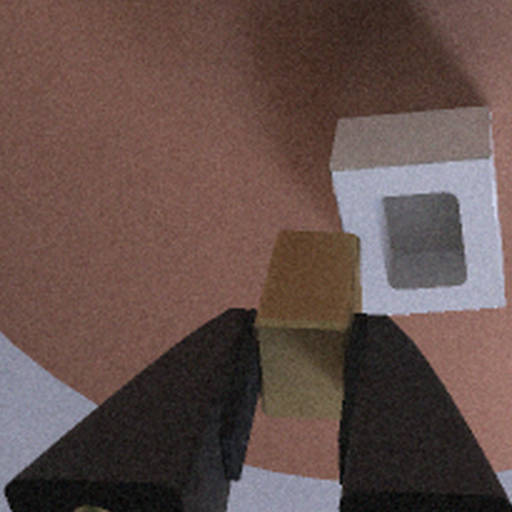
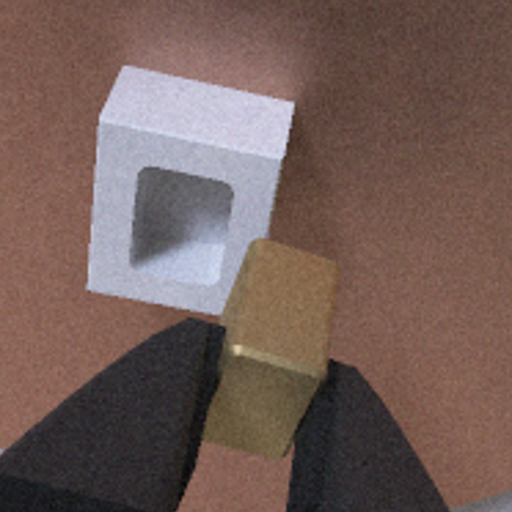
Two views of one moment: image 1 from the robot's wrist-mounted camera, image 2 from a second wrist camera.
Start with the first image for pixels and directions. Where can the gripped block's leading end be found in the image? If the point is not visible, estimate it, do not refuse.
(320, 277)
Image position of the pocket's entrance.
(422, 243)
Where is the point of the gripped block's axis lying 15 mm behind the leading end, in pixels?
(310, 336)
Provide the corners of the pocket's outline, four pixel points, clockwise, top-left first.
(371, 197), (457, 190), (468, 285), (389, 291)
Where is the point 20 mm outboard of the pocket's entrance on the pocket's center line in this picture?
(418, 320)
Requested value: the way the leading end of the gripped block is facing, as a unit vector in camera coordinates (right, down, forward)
[0.01, -0.61, 0.79]
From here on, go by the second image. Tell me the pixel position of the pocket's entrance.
(180, 228)
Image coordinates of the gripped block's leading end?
(278, 293)
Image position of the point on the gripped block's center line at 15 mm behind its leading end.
(265, 363)
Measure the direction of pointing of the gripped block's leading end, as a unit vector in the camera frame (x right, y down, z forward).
[0.03, -0.67, 0.74]
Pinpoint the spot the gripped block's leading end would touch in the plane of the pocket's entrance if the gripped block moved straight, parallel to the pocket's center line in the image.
(284, 256)
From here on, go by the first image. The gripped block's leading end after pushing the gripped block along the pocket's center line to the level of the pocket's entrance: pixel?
(326, 244)
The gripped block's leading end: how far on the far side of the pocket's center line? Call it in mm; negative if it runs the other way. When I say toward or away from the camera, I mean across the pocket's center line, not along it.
2.7
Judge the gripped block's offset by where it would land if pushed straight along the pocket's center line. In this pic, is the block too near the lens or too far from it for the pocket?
Too far
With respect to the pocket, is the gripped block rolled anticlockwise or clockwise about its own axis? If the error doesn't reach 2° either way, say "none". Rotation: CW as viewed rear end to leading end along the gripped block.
clockwise
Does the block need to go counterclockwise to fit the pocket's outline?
Yes
